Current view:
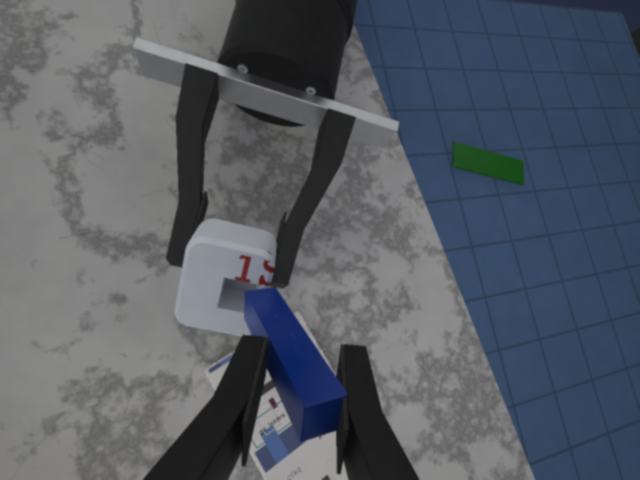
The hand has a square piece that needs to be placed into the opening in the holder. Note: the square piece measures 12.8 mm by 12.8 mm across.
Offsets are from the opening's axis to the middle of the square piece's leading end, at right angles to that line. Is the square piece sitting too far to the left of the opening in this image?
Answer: No

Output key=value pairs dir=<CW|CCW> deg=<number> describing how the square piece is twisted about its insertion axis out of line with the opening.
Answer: dir=CCW deg=11

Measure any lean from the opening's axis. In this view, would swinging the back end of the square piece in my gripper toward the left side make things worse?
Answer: No

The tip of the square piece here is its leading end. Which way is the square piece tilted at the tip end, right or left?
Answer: Left

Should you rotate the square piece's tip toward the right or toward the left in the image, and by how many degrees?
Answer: Toward the right, 19°
